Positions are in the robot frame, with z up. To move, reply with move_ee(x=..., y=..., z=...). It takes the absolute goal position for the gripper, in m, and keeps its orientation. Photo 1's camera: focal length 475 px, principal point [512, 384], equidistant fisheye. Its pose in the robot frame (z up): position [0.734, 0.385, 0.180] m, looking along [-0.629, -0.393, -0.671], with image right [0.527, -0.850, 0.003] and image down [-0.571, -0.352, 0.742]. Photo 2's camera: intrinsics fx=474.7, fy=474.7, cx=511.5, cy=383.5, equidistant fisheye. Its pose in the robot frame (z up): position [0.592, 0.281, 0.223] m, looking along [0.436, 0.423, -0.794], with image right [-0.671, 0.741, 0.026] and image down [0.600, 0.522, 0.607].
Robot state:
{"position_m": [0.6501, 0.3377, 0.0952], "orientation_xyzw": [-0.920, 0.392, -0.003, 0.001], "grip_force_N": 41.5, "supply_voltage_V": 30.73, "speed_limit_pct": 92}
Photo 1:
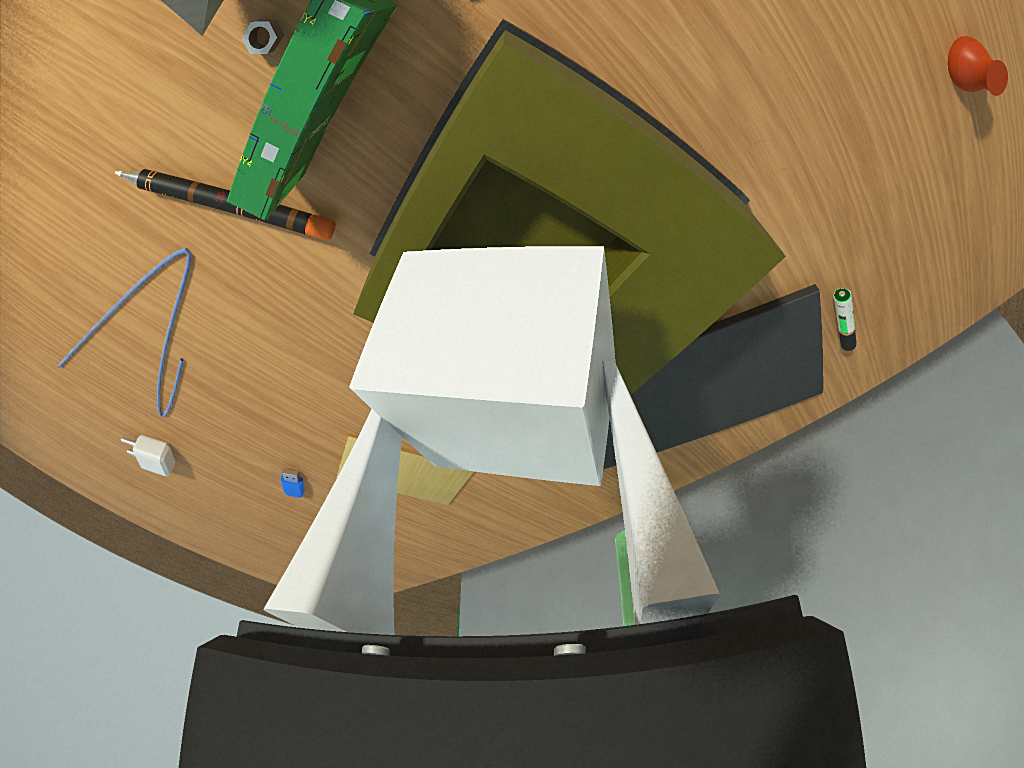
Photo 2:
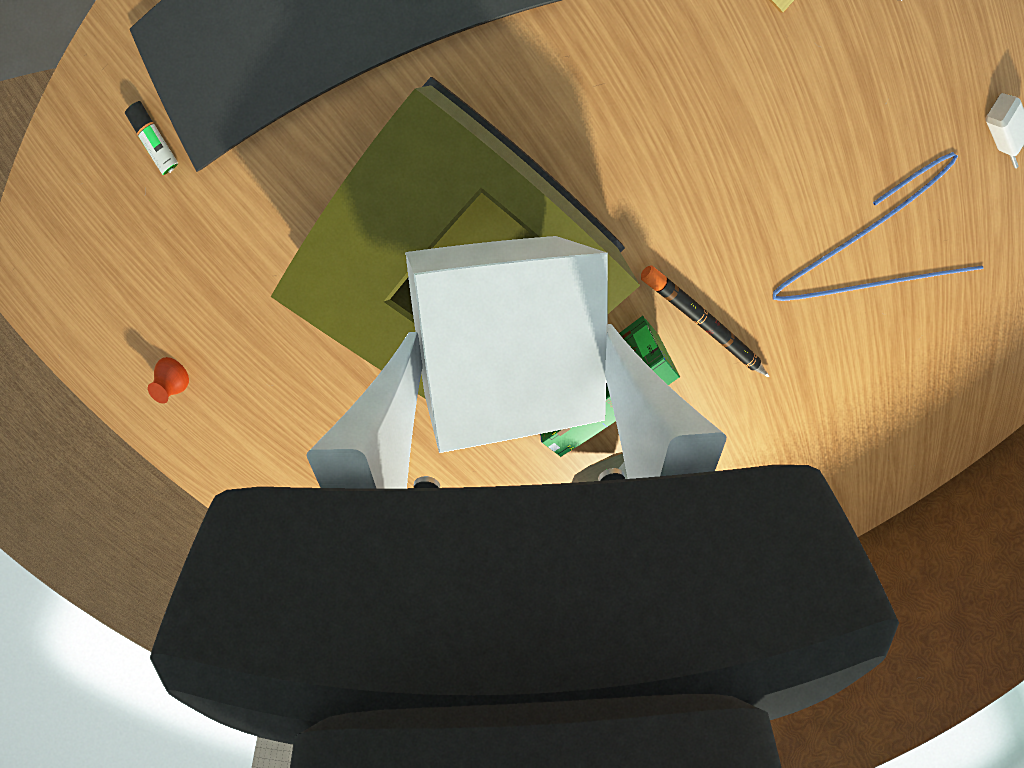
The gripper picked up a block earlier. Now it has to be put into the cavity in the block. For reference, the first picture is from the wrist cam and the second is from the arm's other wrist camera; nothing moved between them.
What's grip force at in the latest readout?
41.5 N
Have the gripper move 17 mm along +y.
move_ee(x=0.6501, y=0.3547, z=0.0952)
